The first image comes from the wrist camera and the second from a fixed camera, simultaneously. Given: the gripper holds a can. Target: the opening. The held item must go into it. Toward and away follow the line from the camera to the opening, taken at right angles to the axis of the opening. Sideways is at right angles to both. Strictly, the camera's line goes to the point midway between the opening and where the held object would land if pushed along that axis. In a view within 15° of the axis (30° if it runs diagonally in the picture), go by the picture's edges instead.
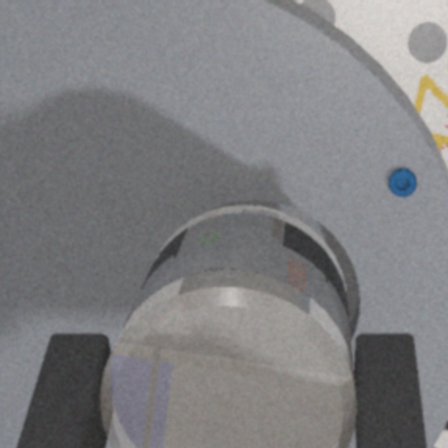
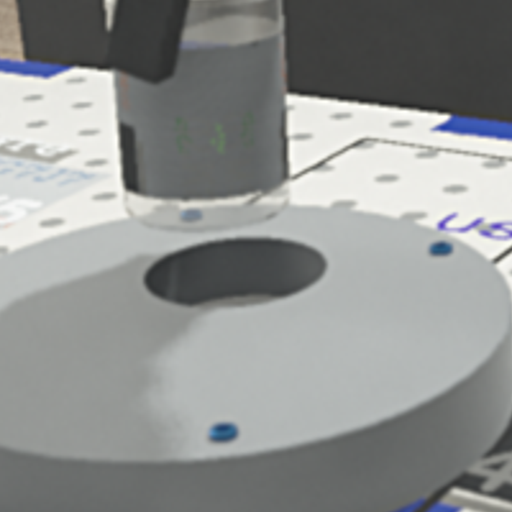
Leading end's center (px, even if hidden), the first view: (247, 299)
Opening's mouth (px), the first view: (257, 301)
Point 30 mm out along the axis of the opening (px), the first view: (236, 359)
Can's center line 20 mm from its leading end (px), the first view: (240, 339)
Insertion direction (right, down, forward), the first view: [0.07, -0.40, 0.91]
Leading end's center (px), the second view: (208, 210)
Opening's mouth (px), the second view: (235, 270)
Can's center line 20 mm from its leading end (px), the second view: (202, 119)
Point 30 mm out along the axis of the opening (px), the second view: (222, 140)
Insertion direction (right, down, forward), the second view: [0.07, 0.92, 0.38]
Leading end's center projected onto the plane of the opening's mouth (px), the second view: (214, 269)
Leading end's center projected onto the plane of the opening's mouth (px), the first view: (256, 276)

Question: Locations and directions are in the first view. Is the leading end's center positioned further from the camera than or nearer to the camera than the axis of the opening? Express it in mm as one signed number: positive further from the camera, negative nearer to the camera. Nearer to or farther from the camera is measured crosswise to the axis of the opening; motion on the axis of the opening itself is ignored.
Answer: -4.7

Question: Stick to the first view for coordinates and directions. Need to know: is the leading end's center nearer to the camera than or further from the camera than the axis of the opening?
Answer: Nearer

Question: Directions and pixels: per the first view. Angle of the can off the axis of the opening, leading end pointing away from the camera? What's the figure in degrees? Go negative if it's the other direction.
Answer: 1

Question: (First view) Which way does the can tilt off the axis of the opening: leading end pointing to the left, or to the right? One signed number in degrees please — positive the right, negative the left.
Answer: -4

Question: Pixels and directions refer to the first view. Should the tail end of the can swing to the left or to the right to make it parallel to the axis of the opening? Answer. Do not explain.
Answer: Left

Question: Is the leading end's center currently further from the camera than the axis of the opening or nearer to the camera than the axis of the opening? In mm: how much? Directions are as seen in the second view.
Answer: 2.2 mm further
